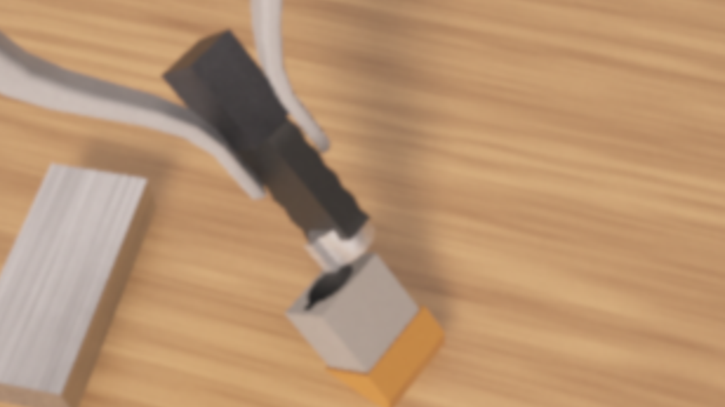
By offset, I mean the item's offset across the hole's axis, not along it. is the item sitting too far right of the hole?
yes
